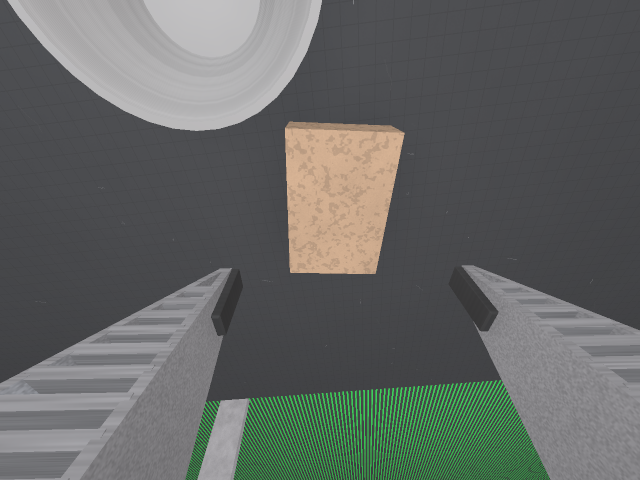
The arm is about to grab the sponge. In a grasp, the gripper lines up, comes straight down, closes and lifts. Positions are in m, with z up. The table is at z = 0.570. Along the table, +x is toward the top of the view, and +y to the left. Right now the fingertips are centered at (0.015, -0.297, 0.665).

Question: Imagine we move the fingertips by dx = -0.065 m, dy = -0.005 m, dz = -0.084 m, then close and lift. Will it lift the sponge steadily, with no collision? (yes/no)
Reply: no

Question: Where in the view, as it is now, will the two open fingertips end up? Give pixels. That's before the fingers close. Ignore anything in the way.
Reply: (290, 268) and (381, 267)
